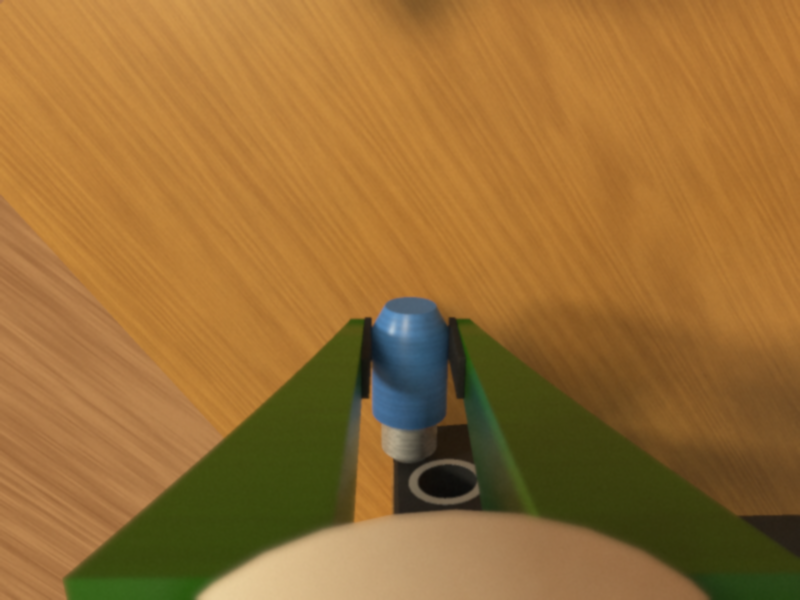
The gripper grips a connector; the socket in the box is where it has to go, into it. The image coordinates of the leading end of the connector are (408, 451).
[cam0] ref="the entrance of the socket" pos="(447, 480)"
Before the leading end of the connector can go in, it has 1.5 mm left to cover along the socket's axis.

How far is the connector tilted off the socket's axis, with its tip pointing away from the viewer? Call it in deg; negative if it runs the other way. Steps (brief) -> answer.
If it were straight, the connector would be seen about 59° from end-on
It's seen about 57° from end-on
Its back end leans 59 - 57 = 2° toward the viewer, so its tip points away from the viewer
Answer: 2
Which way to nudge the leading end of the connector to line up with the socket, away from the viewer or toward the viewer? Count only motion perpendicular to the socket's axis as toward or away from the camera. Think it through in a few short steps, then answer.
Tip at (408, 451), socket at (447, 480)
Gap along the axis ≈ 1.5 mm
Pushed straight in, it lands at (409, 456)
Its miss has a component of 26.7 px away from the viewer
Scale that way ≈ 1.95 px/mm
Offset = 26.7 / 1.95 = 13.7 mm
Answer: Toward
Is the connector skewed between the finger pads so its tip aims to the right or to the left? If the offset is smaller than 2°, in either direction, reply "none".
none
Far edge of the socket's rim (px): (445, 464)
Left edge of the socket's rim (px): (417, 482)
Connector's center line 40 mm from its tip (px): (410, 327)
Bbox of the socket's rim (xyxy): [417, 464, 477, 498]
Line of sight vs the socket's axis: 56°
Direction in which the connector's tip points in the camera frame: [-0.01, 0.94, 0.34]
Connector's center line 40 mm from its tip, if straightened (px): (398, 326)
